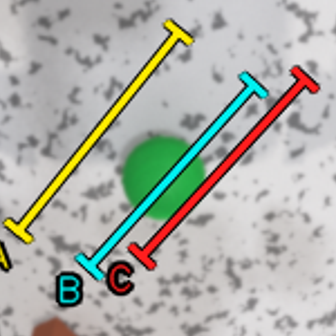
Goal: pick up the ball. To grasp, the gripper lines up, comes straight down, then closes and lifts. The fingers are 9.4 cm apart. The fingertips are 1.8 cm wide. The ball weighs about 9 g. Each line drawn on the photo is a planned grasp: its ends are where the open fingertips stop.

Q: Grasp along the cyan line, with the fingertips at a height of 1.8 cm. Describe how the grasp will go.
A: It's held firmly, and lifts cleanly.
